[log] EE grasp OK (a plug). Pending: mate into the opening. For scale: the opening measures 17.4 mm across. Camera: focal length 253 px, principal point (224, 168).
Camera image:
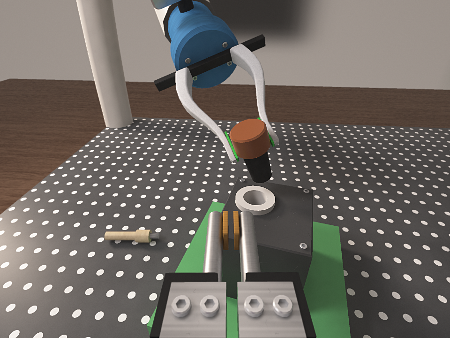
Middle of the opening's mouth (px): (255, 197)
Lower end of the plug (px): (261, 175)
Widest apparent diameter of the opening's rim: 24 px
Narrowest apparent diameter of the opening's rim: 15 px
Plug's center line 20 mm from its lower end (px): (255, 155)
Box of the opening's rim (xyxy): [243, 190, 267, 205]
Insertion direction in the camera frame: [0.00, 0.85, 0.53]
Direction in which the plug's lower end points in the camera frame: [0.31, 0.70, 0.64]
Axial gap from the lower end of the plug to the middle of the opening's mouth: 13.2 mm
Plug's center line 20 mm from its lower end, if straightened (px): (264, 151)
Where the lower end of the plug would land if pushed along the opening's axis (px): (260, 189)
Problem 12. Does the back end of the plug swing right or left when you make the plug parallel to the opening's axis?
Right
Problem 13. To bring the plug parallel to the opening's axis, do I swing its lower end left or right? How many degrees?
16 deg left
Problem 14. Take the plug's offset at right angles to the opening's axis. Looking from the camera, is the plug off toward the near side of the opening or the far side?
Far side
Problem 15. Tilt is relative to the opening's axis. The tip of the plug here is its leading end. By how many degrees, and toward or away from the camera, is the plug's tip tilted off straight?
13 degrees, away from the camera.
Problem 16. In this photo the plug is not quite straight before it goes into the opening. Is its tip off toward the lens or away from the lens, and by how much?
Away from the lens, 13°
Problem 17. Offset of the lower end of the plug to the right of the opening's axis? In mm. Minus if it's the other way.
3.2
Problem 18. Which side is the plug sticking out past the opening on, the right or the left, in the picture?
right
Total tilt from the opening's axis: 21 deg
